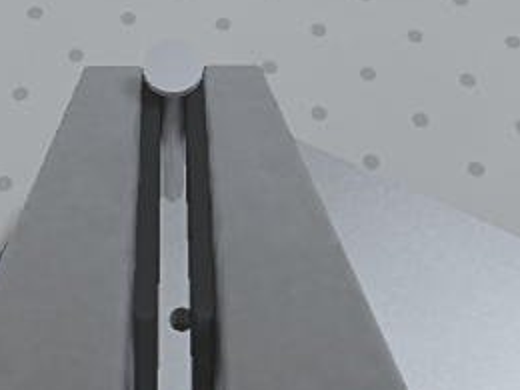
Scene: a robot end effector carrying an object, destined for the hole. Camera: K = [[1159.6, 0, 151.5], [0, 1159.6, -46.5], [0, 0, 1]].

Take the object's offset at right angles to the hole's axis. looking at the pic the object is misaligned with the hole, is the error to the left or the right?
to the left
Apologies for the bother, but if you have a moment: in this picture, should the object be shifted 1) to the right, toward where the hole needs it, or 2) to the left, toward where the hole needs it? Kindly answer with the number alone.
1
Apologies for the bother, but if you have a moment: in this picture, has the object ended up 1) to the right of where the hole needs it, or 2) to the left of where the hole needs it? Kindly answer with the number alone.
2
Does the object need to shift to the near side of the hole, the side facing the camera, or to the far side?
far
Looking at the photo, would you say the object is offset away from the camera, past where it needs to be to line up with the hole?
No
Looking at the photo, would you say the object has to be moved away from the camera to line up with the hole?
Yes
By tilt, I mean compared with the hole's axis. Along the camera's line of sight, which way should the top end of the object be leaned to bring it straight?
Away from the camera
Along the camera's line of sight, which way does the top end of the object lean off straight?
Toward the camera
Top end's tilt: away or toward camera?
toward
